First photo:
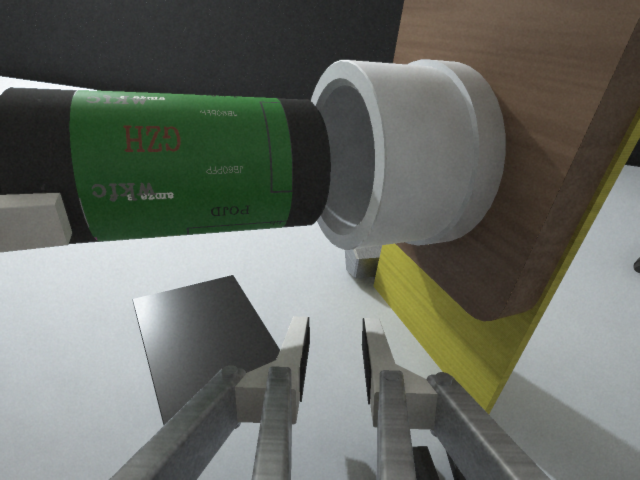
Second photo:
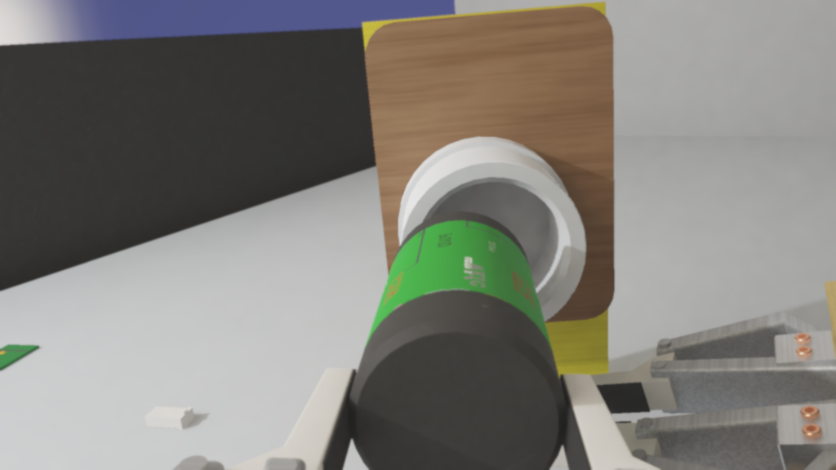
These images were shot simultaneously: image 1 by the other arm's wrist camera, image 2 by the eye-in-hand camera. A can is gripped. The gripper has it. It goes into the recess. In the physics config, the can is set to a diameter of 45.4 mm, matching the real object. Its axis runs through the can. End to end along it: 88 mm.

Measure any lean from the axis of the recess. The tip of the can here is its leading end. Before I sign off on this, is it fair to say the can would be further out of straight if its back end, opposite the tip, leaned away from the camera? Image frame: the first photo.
Yes
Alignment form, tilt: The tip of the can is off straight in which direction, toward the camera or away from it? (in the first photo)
The tip is off straight by 3° toward the camera.
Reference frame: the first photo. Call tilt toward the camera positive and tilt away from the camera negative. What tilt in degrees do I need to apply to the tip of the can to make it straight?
-3°
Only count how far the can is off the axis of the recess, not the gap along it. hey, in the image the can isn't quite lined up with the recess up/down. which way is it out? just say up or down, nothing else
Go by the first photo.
down
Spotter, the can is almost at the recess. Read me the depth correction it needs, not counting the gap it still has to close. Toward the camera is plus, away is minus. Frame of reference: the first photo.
+12.6 mm
